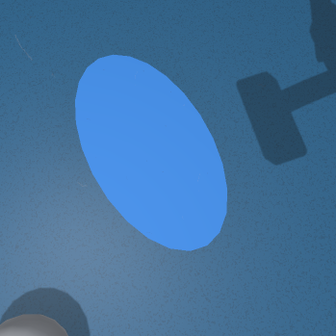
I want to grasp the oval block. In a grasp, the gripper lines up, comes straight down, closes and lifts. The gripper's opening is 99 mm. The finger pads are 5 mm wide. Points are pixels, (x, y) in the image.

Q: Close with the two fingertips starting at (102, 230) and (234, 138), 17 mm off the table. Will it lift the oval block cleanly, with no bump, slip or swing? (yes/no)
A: yes
